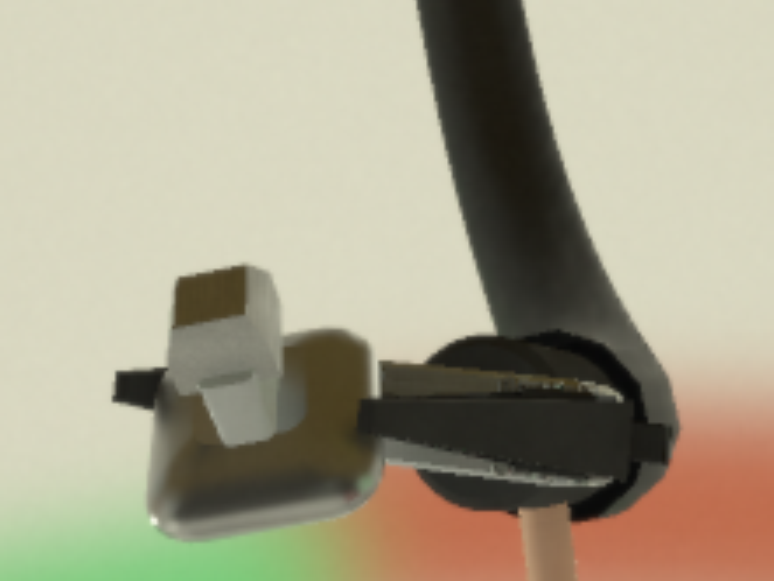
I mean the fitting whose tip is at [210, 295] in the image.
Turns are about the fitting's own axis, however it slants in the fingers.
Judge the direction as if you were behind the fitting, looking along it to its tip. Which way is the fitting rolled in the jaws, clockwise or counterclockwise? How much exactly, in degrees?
Clockwise, 22.0 degrees
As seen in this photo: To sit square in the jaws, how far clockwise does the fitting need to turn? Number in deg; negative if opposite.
22.0
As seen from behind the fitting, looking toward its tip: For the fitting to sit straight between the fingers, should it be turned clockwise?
No
